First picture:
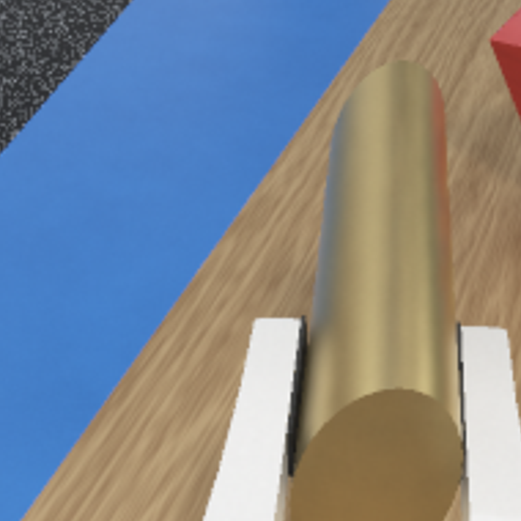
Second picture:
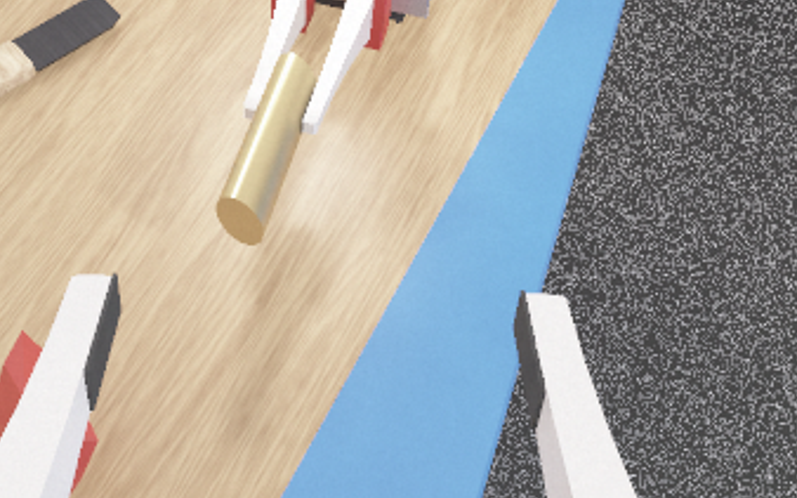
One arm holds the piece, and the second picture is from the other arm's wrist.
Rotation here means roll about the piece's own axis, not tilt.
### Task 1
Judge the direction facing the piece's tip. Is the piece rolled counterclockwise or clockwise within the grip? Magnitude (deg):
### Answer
Counterclockwise, 14°

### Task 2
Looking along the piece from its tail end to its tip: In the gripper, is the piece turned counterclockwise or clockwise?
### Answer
Clockwise
